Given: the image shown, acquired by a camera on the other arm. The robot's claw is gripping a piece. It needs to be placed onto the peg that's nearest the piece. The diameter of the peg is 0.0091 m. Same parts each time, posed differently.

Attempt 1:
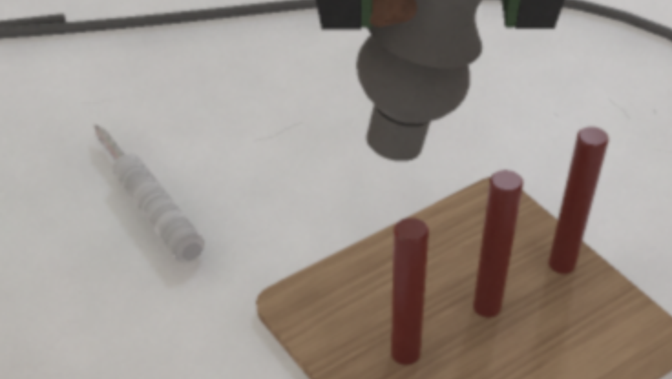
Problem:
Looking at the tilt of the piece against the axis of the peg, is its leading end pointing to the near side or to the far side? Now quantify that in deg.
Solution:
3 degrees to the near side

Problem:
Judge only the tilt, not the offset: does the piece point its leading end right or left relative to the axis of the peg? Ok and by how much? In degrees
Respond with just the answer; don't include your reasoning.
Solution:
12 degrees left
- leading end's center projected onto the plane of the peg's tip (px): x=392, y=227

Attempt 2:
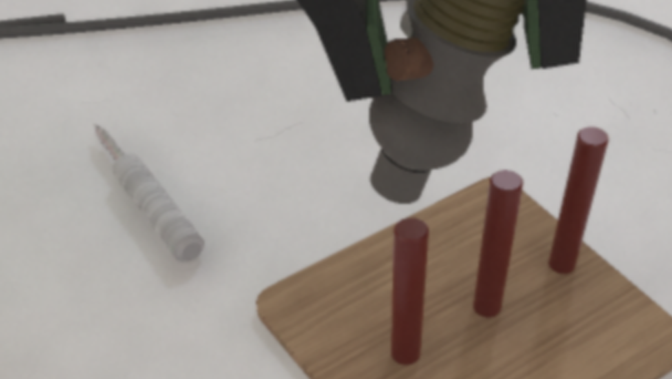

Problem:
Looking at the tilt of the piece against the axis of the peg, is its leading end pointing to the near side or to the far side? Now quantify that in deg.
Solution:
5 degrees to the near side

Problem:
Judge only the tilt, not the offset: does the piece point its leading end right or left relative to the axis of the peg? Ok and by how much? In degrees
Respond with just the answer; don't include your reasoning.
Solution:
17 degrees left

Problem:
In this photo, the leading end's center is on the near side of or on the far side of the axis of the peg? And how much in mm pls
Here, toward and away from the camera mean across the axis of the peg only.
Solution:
1.8 mm to the far side
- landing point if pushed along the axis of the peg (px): x=394, y=222
